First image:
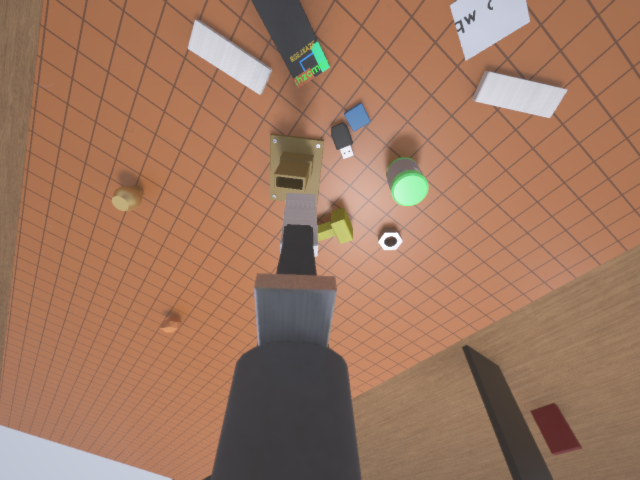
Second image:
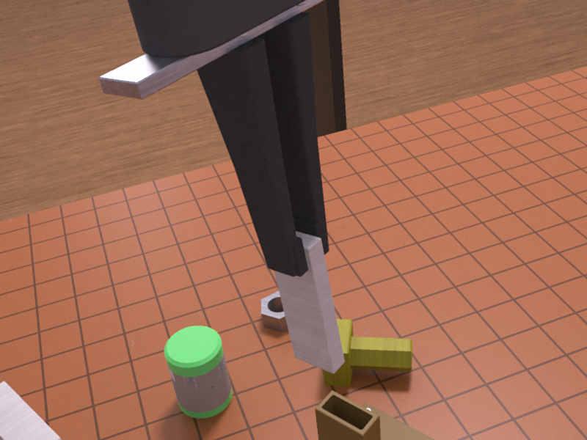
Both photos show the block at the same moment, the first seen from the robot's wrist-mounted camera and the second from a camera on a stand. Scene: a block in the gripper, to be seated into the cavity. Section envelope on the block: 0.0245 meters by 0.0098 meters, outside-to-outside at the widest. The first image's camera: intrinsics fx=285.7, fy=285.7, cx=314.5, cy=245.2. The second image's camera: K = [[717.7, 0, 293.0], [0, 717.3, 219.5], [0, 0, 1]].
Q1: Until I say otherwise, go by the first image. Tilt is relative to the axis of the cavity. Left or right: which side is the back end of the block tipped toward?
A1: Right

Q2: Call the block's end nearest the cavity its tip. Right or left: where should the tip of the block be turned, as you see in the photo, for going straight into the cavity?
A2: right

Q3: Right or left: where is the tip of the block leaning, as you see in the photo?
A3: left

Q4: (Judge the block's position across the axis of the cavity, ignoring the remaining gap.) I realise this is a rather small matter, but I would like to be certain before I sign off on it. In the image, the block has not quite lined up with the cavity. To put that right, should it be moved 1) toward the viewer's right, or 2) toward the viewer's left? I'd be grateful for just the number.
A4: 2
